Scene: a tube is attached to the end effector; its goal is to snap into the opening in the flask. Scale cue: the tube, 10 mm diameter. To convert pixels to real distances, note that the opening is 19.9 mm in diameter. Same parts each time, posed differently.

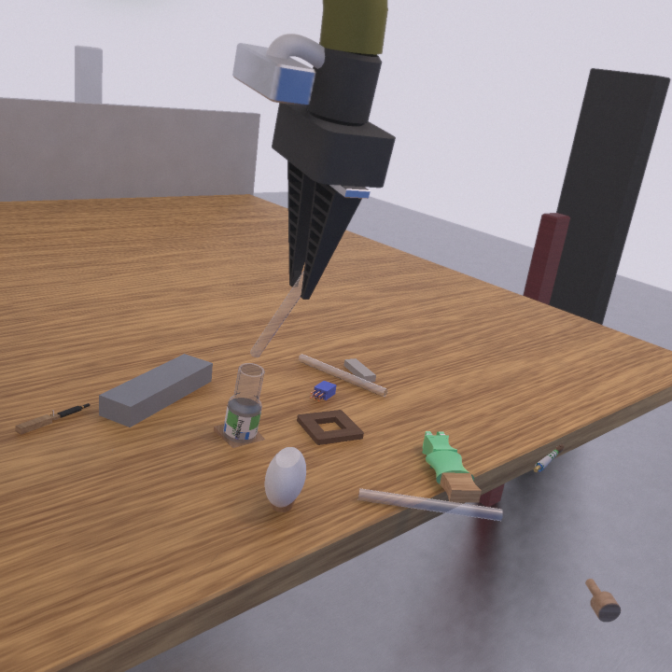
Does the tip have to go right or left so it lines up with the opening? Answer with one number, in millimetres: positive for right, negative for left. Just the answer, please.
-0.5
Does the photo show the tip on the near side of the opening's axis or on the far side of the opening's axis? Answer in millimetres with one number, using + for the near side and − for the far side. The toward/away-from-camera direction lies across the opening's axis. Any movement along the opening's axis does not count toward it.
-5.1
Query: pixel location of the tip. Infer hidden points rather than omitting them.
(255, 353)
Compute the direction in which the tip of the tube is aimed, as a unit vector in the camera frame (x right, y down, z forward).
[-0.43, 0.54, 0.73]

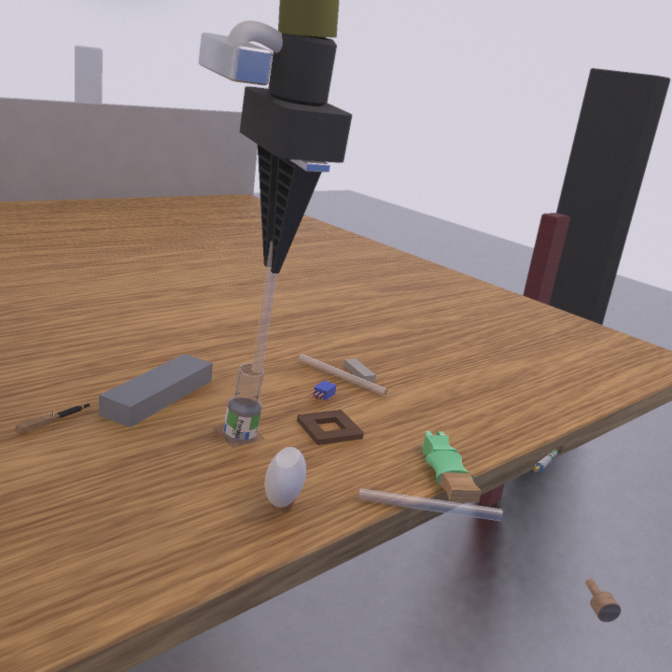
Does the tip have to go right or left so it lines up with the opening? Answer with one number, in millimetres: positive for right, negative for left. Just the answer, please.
-4.7
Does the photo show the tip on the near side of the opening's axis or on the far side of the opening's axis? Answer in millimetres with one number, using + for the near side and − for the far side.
3.2
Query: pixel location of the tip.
(256, 370)
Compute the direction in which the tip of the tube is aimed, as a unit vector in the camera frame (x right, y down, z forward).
[-0.18, 0.89, 0.42]

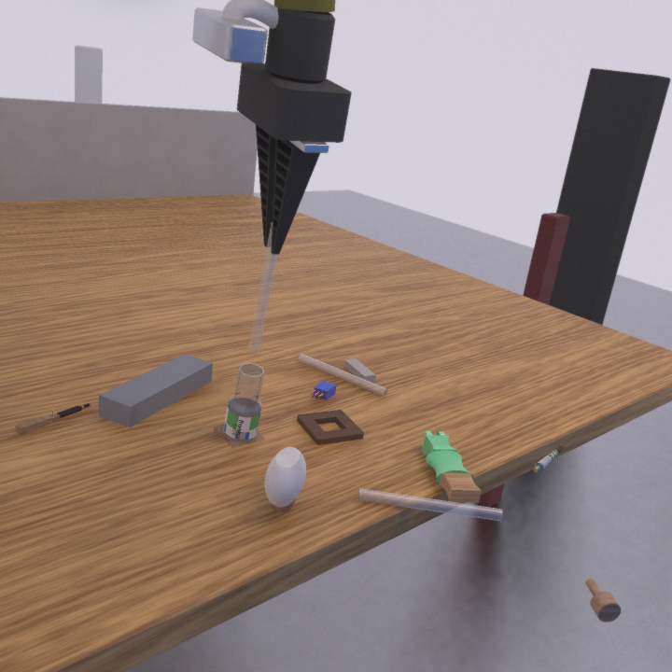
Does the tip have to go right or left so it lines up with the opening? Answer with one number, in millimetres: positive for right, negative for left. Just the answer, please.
1.4
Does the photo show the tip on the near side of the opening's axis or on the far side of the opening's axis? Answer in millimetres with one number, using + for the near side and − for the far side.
-1.0
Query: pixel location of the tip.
(253, 350)
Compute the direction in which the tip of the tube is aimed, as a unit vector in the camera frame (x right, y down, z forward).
[-0.21, 0.86, 0.46]

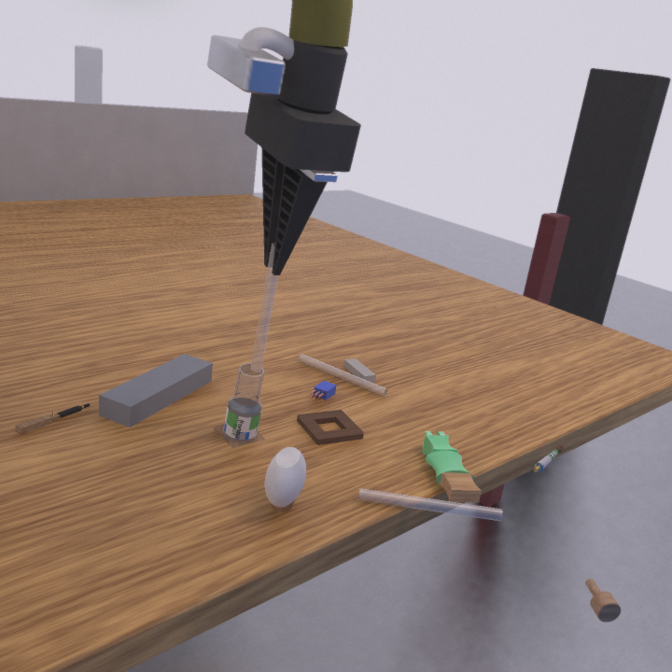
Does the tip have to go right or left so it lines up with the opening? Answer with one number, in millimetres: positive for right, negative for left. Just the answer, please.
-3.6
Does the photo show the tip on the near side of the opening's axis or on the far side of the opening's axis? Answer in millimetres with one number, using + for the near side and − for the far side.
-1.8
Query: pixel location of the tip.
(255, 369)
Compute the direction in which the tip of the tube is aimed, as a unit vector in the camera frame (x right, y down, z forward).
[-0.20, 0.88, 0.43]
